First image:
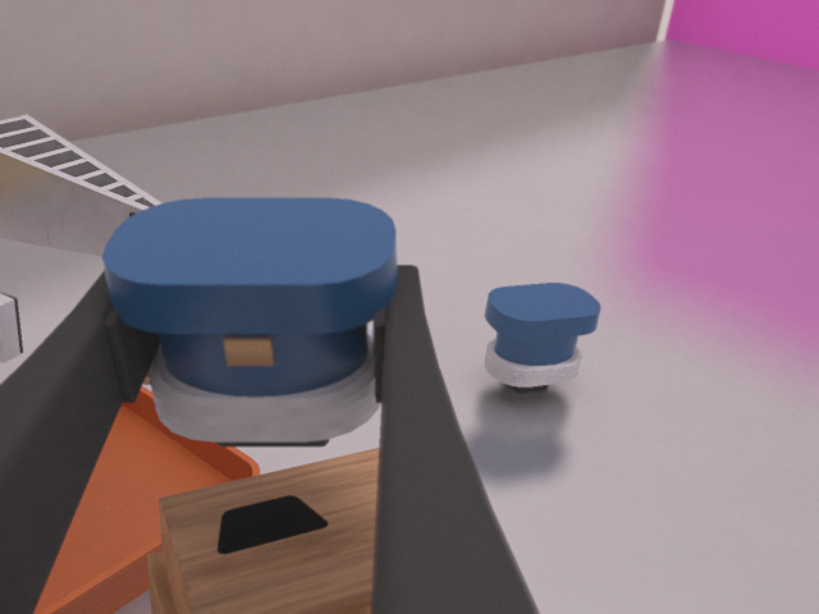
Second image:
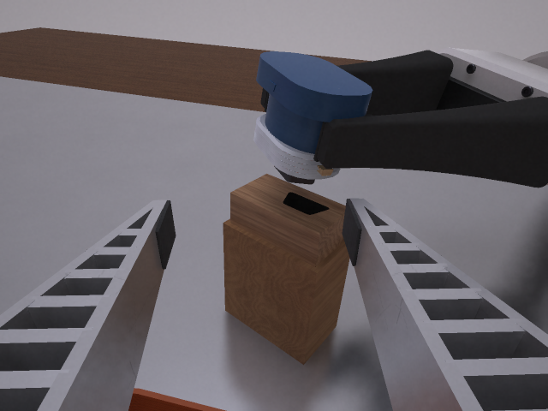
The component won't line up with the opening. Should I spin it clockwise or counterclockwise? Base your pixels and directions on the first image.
Spin it 26° counterclockwise.
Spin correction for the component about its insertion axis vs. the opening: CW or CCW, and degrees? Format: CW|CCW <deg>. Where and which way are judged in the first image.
CCW 26
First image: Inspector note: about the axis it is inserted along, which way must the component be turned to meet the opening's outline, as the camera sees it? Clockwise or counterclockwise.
counterclockwise
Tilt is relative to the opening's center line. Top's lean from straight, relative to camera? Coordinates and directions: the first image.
4° toward the camera.
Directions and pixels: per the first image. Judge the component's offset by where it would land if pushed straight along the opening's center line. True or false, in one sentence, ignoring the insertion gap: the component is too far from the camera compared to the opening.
True, it is too far from the camera.
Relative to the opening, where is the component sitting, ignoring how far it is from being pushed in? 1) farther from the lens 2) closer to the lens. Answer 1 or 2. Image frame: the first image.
1
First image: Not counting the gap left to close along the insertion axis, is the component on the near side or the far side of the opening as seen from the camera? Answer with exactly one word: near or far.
far
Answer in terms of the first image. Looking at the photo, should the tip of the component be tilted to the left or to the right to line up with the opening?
To the left.
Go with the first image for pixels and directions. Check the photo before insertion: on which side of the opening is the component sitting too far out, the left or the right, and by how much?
The right, 1 mm
